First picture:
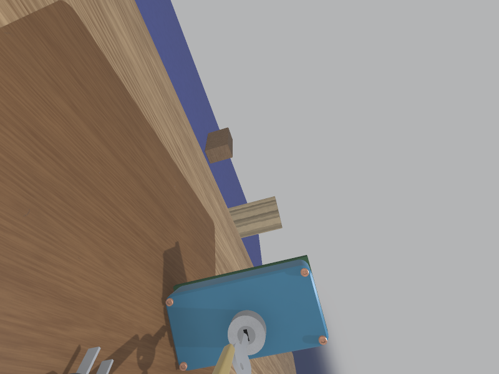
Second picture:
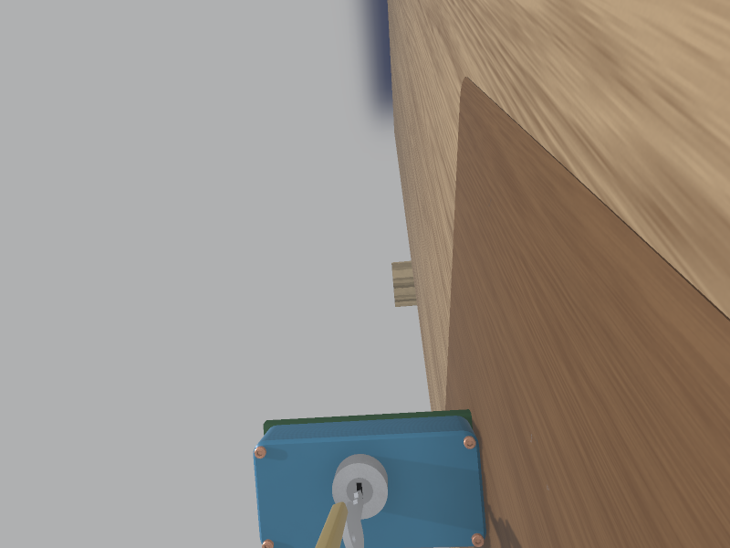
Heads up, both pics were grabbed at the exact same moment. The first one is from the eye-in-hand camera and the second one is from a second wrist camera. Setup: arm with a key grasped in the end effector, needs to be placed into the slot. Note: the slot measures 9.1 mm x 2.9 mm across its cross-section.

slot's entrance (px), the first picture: [246, 335]
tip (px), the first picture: [246, 336]
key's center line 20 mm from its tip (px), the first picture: [242, 352]
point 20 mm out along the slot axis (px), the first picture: [242, 350]
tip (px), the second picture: [359, 492]
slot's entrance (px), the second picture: [359, 491]
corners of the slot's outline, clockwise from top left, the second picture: [356, 482], [361, 482], [363, 499], [357, 499]
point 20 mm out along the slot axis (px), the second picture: [356, 516]
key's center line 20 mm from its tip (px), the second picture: [354, 516]
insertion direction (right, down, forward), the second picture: [0.07, 0.00, 1.00]
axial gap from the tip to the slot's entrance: 1 mm
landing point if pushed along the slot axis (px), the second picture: [359, 491]
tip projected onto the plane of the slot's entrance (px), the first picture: [246, 335]
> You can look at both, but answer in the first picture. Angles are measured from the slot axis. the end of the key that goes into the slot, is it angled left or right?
left
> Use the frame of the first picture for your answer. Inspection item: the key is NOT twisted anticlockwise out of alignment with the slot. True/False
False
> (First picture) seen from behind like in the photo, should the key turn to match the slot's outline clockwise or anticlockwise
clockwise
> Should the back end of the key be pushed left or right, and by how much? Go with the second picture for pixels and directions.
Right, 2°
